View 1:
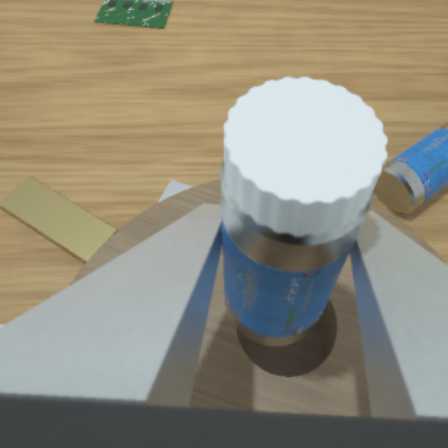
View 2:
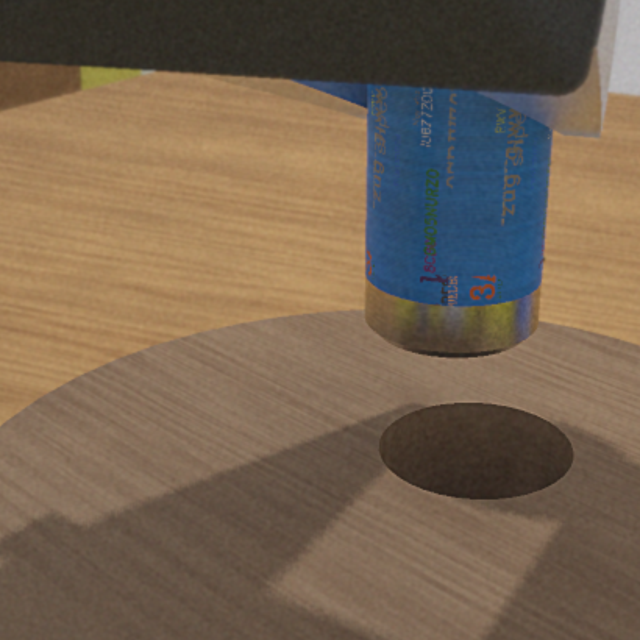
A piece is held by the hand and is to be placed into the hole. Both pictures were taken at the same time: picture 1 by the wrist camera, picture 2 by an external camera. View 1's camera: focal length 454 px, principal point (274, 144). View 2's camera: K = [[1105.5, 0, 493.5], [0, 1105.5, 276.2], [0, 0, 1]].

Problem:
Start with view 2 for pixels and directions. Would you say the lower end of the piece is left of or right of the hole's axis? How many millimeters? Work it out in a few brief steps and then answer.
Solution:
Leading end at (451, 326), hole at (476, 447)
Gap along the axis ≈ 24.4 mm
Pushed straight in, it lands at (446, 438)
Its miss has a component of 30.4 px left
Scale that way ≈ 5.04 px/mm
Offset = 30.4 / 5.04 = 6.0 mm
Answer: left, 6.0 mm
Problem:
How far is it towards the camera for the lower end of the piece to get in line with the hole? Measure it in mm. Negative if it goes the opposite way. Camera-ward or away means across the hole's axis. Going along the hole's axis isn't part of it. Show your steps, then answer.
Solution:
View 2: leading end at (451, 326), hole at (476, 447)
View 1: leading end at (273, 295), hole at (286, 321)
Let g be the gap along the axis, d the offset away from view 2's camera, and s the offset to the right in view 2
s ≈ -6.0 mm
In view 2 it looks 22.6 mm out along the axis: 0.87 g + 0.49 d + 0.01 s = 22.6
In view 1 it looks -6.5 mm across the axis (right is positive): -0.64 d + 0.77 s = -6.5
Solving: g = 24.4 mm, d = 2.9 mm
Answer: 2.9
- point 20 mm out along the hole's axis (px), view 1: (292, 302)
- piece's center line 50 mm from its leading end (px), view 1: (288, 221)
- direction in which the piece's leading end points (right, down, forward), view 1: [-0.07, 0.63, 0.77]
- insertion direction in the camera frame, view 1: [-0.07, 0.63, 0.77]
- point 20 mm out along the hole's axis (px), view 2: (481, 354)
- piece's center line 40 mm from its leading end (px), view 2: (460, 120)
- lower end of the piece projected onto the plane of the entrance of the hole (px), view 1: (269, 319)
